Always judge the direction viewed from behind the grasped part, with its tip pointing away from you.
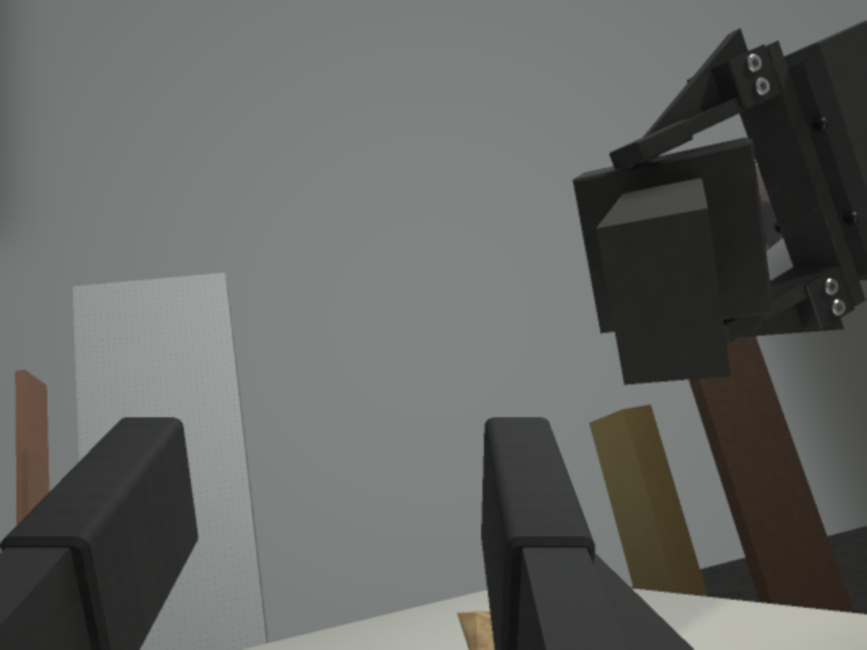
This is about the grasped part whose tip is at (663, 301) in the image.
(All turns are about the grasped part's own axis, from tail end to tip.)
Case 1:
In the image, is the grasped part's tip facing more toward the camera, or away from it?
toward

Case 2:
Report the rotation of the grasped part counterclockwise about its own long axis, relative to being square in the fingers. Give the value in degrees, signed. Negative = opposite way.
11
